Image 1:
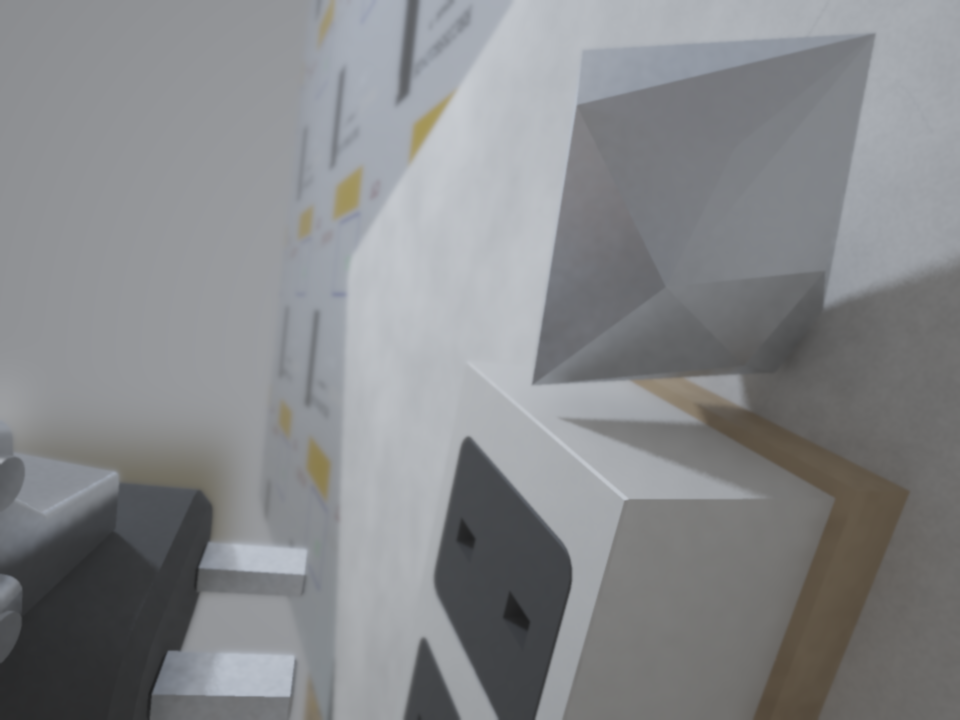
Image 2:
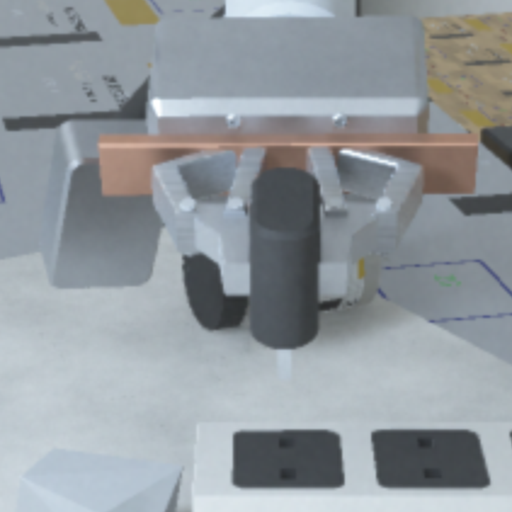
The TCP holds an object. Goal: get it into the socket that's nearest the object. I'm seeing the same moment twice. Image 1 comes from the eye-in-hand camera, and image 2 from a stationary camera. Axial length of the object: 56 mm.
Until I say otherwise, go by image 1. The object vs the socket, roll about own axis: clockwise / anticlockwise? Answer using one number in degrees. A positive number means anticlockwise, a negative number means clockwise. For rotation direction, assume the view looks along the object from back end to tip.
-1.8
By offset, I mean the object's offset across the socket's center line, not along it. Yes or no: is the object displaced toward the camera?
Yes
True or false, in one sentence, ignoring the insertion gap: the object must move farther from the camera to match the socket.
True, it must move farther from the camera.
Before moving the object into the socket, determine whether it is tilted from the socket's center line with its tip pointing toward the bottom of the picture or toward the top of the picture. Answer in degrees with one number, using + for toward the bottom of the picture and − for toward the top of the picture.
6.6
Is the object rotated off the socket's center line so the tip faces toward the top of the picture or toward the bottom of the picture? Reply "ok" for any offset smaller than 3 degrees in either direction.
down
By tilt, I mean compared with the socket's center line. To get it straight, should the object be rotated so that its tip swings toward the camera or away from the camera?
Away from the camera
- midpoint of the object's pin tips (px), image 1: (301, 623)
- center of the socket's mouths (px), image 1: (488, 576)
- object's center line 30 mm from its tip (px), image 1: (51, 612)
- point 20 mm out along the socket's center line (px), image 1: (371, 583)
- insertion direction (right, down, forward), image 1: [0.91, 0.09, 0.41]
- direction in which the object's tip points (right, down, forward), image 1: [0.96, 0.14, 0.24]
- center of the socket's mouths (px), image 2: (287, 458)
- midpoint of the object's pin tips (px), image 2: (285, 355)
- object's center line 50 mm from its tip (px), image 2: (285, 217)
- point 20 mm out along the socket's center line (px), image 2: (287, 400)
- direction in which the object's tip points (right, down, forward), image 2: [0.03, 0.85, 0.53]
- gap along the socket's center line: 31.6 mm
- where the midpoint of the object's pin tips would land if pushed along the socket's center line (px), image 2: (285, 446)
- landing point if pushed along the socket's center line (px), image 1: (510, 606)
